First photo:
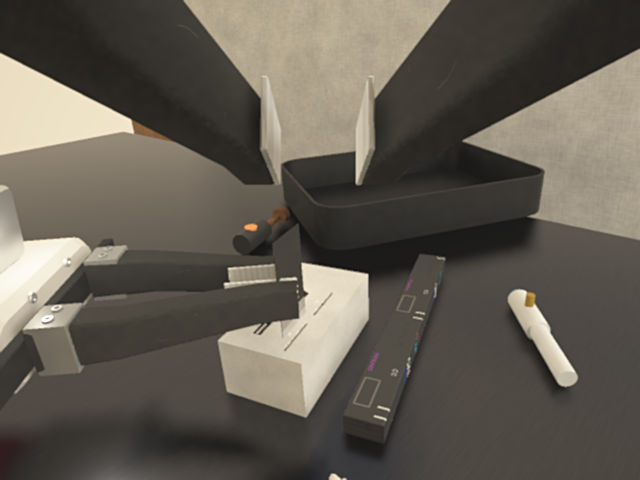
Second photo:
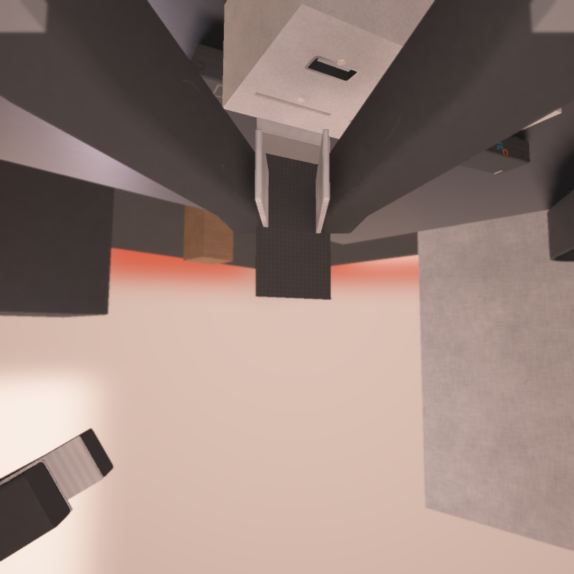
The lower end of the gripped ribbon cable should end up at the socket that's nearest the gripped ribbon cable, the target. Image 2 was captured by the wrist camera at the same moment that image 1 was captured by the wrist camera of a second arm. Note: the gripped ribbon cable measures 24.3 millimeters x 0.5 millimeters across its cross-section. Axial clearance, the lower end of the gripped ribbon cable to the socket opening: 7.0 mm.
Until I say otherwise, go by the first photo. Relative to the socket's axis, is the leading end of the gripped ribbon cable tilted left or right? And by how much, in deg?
0°
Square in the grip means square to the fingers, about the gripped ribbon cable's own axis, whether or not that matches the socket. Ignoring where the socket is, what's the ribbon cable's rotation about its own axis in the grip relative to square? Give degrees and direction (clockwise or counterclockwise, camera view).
29° clockwise
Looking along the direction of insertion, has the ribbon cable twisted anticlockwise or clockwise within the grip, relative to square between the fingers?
clockwise
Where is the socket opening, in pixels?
[296, 336]
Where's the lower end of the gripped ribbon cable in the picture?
[294, 324]
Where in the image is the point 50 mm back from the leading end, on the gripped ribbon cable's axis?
[286, 234]
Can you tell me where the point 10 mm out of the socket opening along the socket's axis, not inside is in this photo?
[294, 319]
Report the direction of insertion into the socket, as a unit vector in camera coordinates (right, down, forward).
[0.06, 0.91, 0.41]
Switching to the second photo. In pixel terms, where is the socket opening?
[294, 105]
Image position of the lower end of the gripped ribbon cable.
[294, 127]
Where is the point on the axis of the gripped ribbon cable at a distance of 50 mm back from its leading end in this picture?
[294, 296]
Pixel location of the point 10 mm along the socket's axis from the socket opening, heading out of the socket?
[294, 137]
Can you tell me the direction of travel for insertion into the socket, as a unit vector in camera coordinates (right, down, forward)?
[0.00, -0.99, 0.11]
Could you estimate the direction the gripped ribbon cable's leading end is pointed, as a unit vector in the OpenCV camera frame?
[0.00, -0.99, 0.11]
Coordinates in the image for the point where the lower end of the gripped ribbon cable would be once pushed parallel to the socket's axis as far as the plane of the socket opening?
[295, 104]
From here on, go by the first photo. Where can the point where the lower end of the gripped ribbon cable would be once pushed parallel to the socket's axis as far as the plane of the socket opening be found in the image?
[295, 335]
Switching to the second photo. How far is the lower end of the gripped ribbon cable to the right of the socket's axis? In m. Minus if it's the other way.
0.0001
